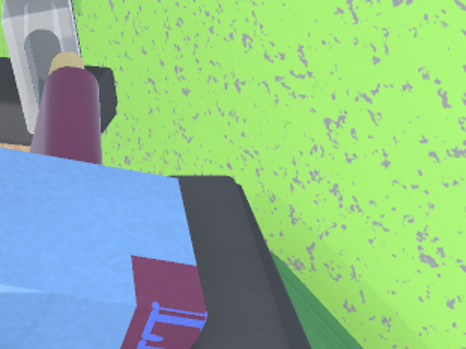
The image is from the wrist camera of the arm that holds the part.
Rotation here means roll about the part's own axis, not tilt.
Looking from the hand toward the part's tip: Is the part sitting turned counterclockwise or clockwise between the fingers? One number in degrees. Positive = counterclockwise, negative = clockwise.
-11.5

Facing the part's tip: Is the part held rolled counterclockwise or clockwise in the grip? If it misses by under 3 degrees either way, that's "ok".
Counterclockwise
